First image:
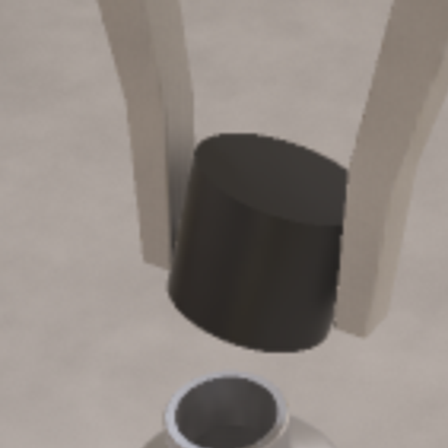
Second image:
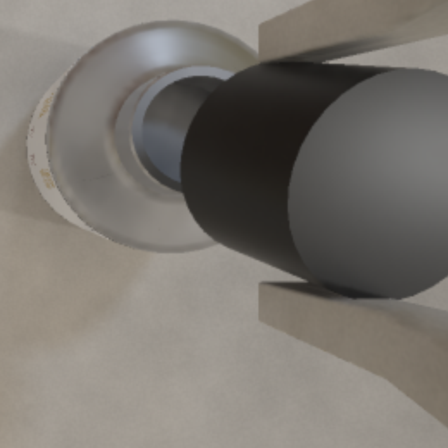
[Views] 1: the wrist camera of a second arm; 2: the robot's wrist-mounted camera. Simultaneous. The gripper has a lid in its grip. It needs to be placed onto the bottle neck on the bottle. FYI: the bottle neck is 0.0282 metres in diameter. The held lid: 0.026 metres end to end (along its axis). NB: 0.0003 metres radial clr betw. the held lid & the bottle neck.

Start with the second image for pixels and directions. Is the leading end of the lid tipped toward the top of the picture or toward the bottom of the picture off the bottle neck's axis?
Up
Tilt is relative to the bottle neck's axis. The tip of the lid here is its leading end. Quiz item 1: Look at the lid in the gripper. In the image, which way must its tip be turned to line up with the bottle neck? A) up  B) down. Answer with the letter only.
B
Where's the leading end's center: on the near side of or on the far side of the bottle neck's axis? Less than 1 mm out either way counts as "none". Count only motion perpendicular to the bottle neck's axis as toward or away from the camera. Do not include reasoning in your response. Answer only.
Far side
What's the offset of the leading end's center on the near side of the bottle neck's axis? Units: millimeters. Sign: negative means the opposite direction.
-2.3
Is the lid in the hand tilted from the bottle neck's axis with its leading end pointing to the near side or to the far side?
Near side
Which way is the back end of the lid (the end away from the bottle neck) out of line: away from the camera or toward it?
Away from the camera
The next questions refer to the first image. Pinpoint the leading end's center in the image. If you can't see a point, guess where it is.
(249, 304)
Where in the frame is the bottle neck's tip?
(226, 413)
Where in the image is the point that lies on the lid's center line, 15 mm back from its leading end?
(269, 234)
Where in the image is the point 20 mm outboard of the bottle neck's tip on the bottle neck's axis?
(217, 342)
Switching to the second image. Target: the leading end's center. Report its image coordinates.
(269, 159)
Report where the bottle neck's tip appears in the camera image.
(199, 130)
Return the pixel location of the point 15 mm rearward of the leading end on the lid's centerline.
(336, 174)
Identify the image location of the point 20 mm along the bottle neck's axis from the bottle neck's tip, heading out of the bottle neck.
(231, 124)
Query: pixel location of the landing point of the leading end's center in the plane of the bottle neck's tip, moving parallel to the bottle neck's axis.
(215, 162)
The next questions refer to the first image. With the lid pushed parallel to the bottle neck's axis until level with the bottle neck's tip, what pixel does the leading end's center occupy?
(259, 413)
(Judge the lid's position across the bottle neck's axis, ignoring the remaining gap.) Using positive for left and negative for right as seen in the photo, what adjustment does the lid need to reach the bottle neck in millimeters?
+7.2 mm
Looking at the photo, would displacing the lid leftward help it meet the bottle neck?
Yes
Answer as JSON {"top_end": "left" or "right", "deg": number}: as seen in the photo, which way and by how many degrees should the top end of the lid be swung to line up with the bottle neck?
{"top_end": "left", "deg": 19}
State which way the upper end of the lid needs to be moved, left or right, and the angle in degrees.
Left, 19 degrees
